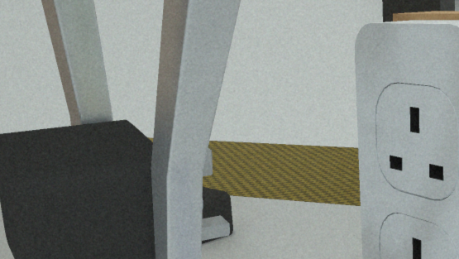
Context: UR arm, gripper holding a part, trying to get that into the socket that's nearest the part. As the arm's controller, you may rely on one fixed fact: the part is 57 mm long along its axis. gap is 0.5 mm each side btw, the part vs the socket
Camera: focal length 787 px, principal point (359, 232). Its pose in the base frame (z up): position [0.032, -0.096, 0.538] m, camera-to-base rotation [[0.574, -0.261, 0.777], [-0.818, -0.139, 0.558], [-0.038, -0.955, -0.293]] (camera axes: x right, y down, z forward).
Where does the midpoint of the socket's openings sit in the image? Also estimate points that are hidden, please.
(415, 141)
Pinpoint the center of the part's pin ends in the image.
(211, 183)
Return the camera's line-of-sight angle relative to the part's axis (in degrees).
71°
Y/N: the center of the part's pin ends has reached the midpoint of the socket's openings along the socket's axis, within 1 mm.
no
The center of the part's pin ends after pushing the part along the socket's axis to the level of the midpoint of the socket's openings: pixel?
(404, 147)
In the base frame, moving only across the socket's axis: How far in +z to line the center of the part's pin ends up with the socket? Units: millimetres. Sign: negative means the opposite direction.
2.9
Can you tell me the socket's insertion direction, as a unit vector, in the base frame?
[0.95, -0.31, 0.00]
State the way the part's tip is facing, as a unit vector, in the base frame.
[0.91, -0.41, 0.00]
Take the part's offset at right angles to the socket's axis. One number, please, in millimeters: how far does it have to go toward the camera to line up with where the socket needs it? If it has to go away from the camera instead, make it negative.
+6.3 mm
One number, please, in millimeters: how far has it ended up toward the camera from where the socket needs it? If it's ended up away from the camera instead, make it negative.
-6.3 mm
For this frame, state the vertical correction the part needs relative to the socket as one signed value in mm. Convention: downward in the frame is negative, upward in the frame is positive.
+1.4 mm
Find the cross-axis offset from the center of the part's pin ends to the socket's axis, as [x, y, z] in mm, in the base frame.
[-1.8, -5.4, 2.9]
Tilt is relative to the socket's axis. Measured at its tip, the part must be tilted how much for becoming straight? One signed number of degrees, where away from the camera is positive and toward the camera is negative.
+6°
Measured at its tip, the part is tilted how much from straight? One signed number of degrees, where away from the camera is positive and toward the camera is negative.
-6°
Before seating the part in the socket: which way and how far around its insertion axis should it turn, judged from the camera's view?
counterclockwise 8°
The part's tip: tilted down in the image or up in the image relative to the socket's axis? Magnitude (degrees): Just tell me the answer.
down, 1°
